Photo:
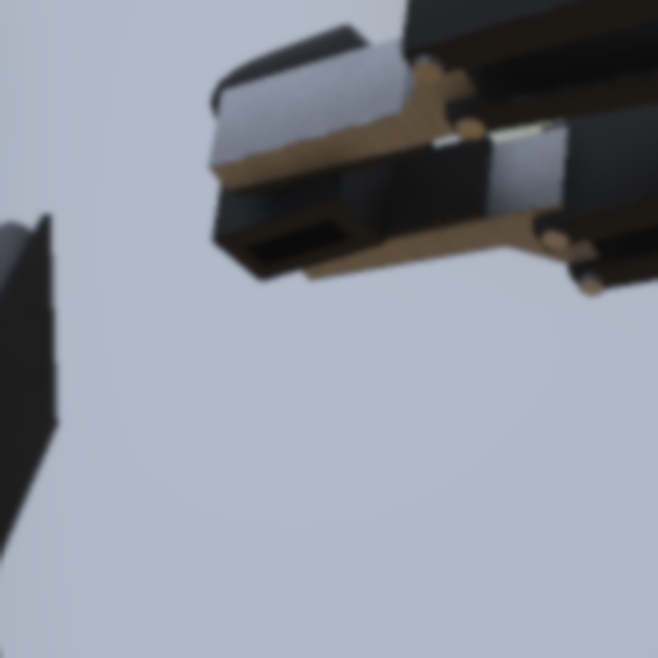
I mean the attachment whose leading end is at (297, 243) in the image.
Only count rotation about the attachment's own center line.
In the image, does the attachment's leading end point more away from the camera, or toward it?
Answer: toward
